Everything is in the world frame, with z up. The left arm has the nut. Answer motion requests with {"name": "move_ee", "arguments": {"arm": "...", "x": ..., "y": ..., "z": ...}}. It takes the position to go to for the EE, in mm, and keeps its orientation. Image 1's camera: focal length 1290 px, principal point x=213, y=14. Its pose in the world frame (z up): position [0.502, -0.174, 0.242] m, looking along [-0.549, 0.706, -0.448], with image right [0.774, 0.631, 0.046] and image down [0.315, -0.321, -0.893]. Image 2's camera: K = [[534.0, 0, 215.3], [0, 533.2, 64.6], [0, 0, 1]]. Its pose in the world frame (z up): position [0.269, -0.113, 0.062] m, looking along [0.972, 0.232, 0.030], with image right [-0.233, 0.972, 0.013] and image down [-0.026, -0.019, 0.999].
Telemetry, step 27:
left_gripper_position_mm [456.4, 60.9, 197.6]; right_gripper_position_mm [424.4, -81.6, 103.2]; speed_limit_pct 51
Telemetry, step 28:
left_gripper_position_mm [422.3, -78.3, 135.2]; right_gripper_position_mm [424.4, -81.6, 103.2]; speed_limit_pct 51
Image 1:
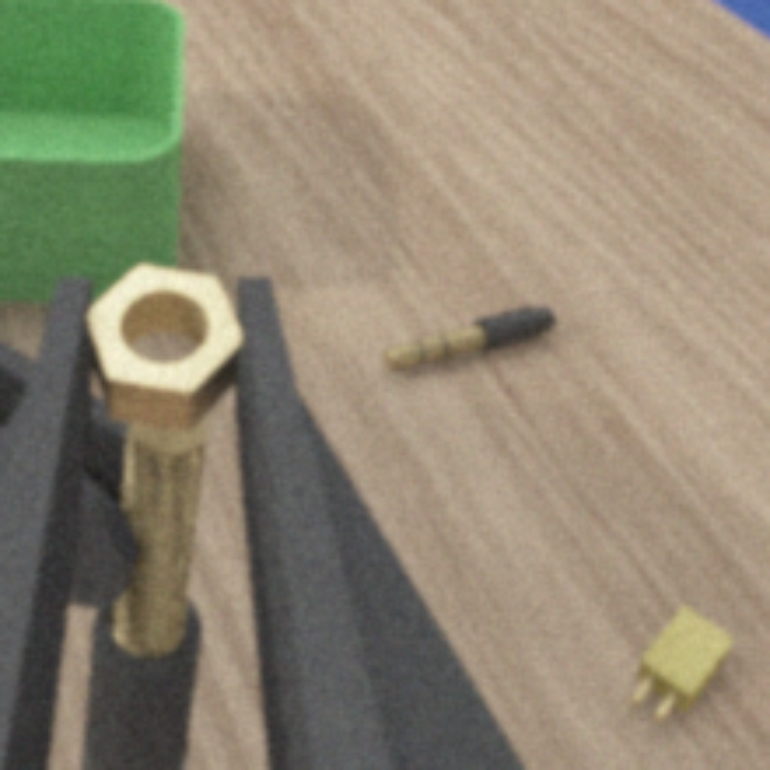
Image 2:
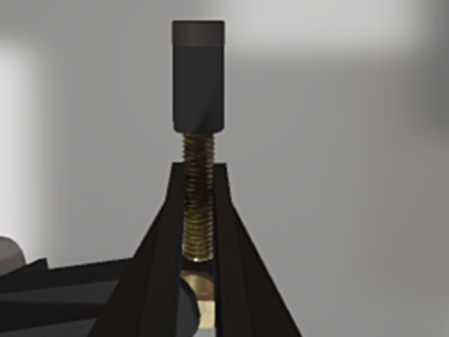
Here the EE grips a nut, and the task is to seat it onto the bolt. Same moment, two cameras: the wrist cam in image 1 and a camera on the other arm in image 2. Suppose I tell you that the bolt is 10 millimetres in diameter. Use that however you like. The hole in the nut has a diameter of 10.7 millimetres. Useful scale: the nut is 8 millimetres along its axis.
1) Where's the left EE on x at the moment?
422.3
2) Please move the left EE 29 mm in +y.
{"name": "move_ee", "arguments": {"arm": "left", "x": 422.3, "y": -49.3, "z": 135.2}}
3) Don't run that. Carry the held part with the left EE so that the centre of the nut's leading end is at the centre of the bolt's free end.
{"name": "move_ee", "arguments": {"arm": "left", "x": 422.9, "y": -77.6, "z": 126.1}}
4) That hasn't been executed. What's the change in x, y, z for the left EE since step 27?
[-34.1, -139.2, -62.4]
